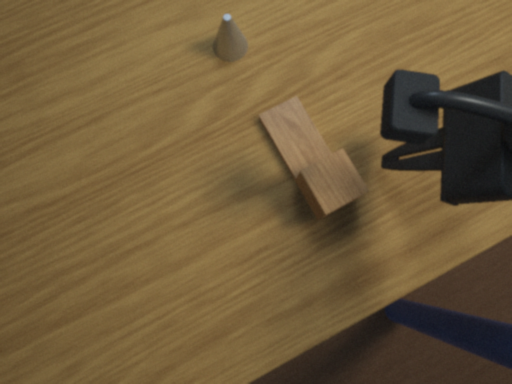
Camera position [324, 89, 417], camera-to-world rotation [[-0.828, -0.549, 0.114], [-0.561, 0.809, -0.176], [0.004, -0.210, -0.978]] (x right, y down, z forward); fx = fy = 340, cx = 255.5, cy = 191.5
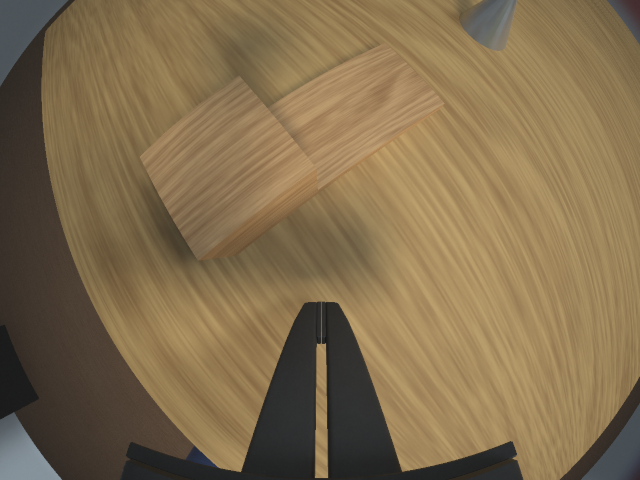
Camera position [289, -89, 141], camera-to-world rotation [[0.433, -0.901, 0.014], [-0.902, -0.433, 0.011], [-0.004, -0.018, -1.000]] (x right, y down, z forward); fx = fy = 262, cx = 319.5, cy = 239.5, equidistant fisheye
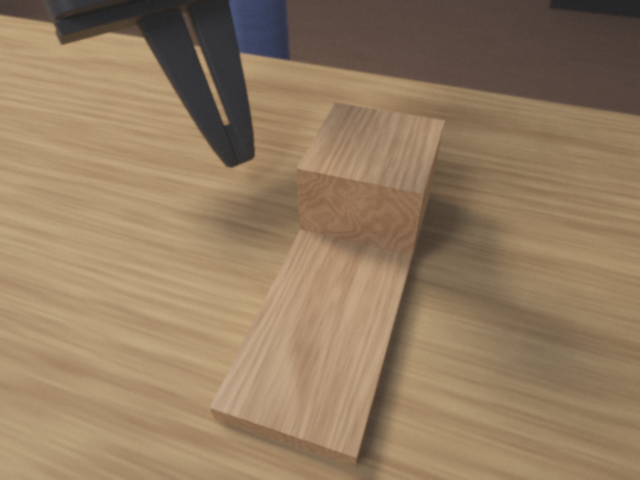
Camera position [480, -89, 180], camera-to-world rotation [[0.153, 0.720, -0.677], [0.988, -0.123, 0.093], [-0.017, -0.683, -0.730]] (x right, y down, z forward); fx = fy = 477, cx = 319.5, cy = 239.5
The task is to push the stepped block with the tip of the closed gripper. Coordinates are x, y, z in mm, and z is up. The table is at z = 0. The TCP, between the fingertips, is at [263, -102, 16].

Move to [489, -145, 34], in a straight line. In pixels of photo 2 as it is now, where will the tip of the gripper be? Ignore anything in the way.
[508, 27]

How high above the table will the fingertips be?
34 mm

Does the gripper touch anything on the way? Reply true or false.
false

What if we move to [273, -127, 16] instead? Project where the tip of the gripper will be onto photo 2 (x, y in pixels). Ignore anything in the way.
[375, 307]

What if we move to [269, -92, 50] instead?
[302, 300]

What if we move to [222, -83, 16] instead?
[254, 356]

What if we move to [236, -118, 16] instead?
[326, 361]
